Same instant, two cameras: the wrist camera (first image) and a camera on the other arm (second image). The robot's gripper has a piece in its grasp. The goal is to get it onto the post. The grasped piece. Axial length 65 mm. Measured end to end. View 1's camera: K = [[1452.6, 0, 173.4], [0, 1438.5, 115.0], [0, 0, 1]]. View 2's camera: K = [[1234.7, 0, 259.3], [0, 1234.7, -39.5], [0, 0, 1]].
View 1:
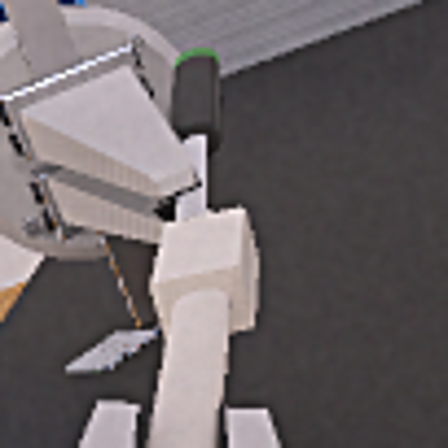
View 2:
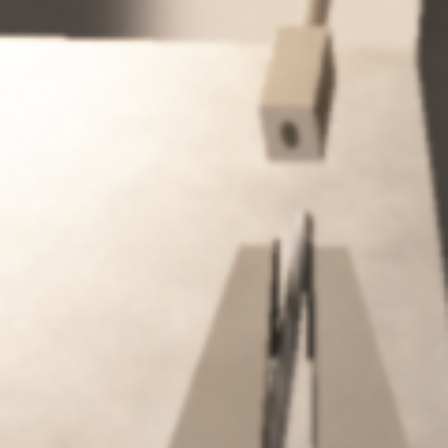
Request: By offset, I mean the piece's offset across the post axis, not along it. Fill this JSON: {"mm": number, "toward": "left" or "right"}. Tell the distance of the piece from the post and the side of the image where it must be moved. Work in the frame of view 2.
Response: {"mm": 4, "toward": "right"}

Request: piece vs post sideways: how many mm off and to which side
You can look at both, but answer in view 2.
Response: 4 mm, left

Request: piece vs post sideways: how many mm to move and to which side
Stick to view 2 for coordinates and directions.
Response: 4 mm, right

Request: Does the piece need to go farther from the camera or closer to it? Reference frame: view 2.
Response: Closer to the camera, by 6 mm.

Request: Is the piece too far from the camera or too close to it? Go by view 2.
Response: Too far from the camera, by 6 mm.

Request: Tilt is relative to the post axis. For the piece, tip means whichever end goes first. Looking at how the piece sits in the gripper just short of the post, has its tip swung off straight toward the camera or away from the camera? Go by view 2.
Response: Its tip has swung 5° away from the camera.

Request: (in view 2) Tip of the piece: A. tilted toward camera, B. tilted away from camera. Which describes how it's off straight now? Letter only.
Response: B

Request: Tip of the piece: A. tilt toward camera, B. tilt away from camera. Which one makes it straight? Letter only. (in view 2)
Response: A
